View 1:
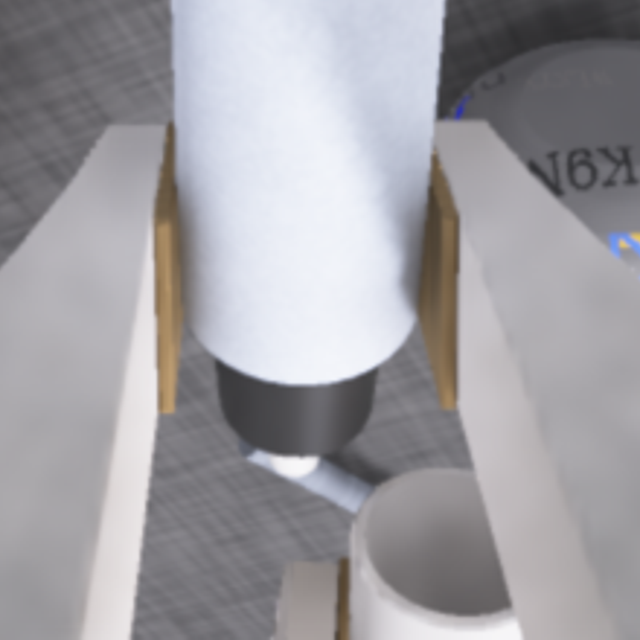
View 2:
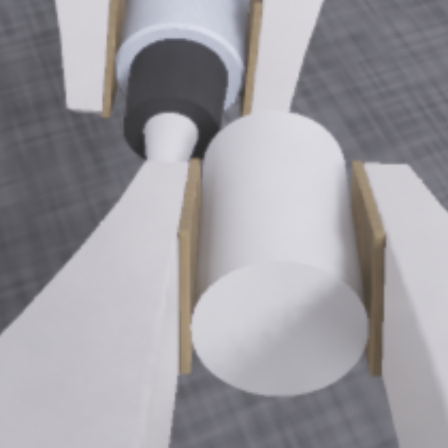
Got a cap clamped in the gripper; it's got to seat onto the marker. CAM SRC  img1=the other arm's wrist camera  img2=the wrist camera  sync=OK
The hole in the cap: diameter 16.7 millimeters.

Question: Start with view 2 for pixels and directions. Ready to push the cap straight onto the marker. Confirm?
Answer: No. Tilt the cap's tail end 10.5° away from the viewer, pivoting on its leading end. Shift the cap 14.9 mm to the left and 6.2 mm away from the viewer. Then push it straight on.
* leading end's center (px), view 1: (454, 540)
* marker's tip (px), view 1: (294, 453)
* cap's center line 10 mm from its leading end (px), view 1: (450, 627)
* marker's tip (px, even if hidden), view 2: (165, 174)
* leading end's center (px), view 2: (273, 170)
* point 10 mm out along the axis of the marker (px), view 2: (157, 231)
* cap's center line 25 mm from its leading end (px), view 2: (278, 306)
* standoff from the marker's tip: 3.4 mm
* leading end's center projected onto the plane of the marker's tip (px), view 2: (273, 152)
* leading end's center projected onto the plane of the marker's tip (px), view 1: (457, 516)

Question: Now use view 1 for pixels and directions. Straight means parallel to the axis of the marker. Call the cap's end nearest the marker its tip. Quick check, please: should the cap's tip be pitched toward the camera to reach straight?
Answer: Yes

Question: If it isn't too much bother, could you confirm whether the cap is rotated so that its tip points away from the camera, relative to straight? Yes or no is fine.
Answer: Yes
